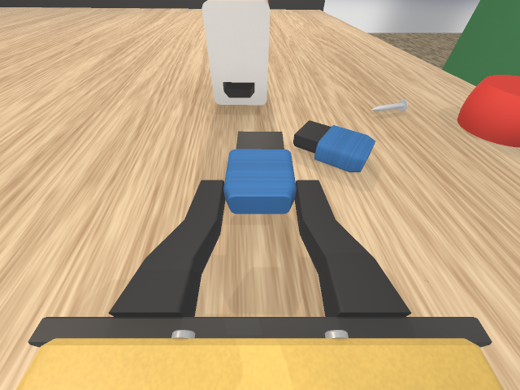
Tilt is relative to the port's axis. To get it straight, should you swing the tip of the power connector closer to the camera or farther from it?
farther
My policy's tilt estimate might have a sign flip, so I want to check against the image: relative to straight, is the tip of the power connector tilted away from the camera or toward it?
The tip is tilted toward the camera.
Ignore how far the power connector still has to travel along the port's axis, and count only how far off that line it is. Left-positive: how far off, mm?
-16 mm
